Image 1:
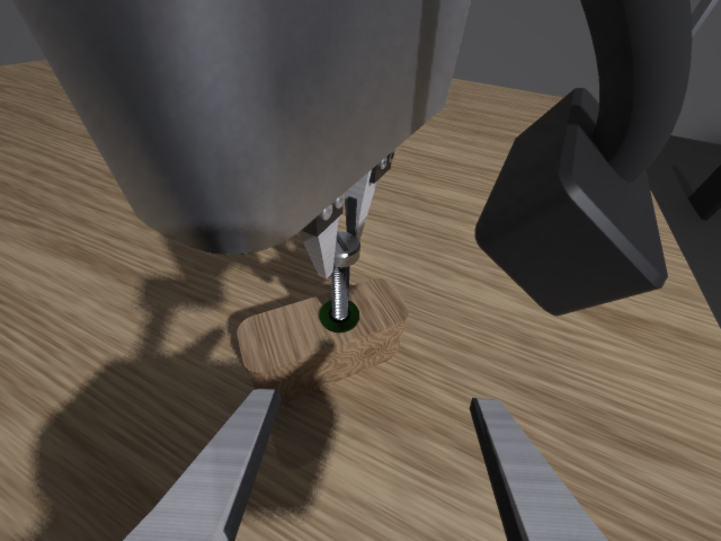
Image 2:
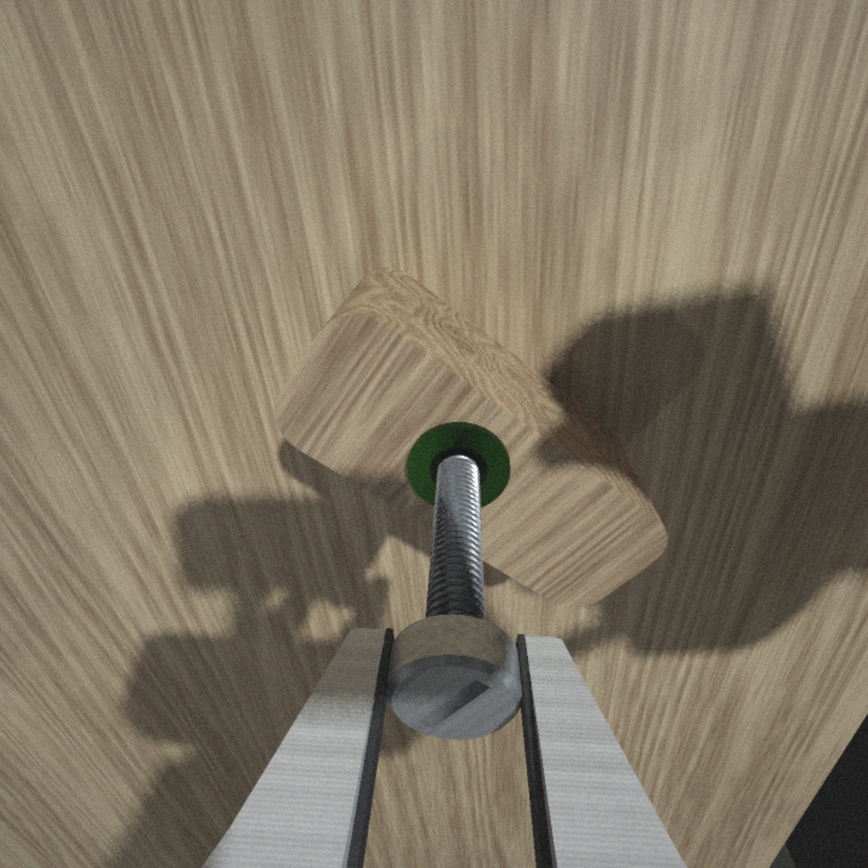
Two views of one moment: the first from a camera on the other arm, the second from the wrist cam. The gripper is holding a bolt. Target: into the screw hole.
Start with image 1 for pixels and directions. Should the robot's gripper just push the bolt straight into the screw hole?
Yes. It's lined up and straight, so guide it straight in.
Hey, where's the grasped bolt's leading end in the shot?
(339, 313)
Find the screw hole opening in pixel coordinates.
(339, 313)
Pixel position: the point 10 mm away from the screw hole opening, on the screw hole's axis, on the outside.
(339, 303)
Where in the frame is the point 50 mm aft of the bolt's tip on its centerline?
(340, 252)
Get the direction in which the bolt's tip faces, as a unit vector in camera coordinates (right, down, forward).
[-0.06, 0.70, 0.71]
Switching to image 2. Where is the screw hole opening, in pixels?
(458, 471)
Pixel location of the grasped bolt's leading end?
(458, 471)
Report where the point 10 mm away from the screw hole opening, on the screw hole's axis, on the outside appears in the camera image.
(457, 497)
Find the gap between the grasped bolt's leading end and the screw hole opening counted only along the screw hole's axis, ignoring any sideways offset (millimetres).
0.1 mm
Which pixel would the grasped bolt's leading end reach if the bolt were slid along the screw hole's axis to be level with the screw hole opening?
(458, 471)
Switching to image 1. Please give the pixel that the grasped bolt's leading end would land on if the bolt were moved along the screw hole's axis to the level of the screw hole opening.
(339, 313)
